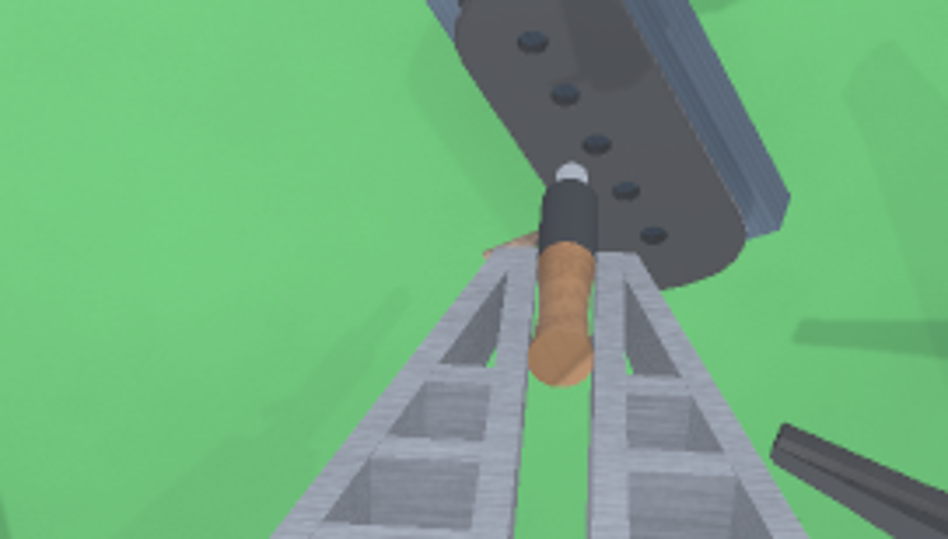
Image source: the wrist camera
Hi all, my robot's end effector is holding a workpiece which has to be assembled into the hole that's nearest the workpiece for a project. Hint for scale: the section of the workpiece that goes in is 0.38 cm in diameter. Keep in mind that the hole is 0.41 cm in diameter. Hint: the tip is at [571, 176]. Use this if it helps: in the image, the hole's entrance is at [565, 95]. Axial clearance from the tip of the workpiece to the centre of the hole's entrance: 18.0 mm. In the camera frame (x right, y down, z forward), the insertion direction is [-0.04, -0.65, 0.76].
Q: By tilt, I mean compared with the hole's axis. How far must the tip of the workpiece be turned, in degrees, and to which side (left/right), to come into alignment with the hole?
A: 2 degrees, left
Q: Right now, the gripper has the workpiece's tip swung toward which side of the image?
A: Right
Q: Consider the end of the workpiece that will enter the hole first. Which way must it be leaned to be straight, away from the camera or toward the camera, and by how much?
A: Toward the camera, 19°
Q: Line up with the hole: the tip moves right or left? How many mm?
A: 0.6 mm left
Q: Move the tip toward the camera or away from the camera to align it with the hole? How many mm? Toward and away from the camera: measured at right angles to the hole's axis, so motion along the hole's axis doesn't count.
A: 2.7 mm away
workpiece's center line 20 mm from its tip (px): [567, 254]
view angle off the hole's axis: 42°
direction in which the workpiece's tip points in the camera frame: [-0.01, -0.36, 0.93]
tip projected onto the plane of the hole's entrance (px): [569, 81]
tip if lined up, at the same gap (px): [567, 191]
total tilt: 19°
